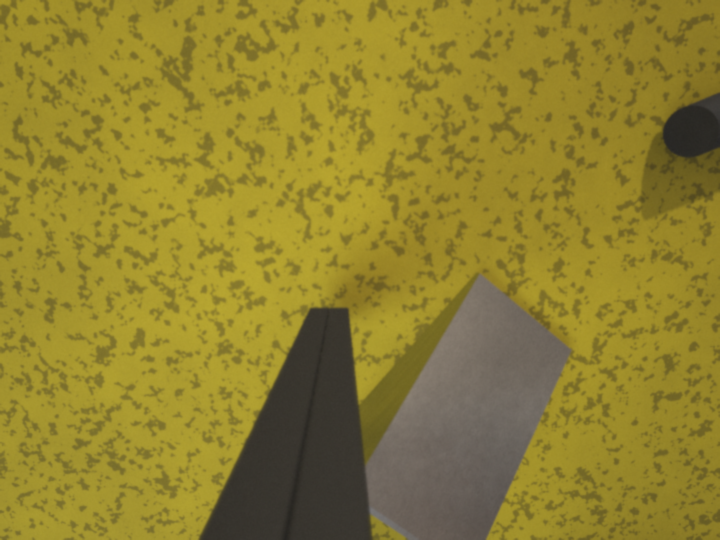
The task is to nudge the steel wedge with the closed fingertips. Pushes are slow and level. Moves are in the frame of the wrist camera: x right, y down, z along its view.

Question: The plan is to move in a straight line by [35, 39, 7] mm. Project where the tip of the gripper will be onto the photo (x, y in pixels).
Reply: [424, 419]

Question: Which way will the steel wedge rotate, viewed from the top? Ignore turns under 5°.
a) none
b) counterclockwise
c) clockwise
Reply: b
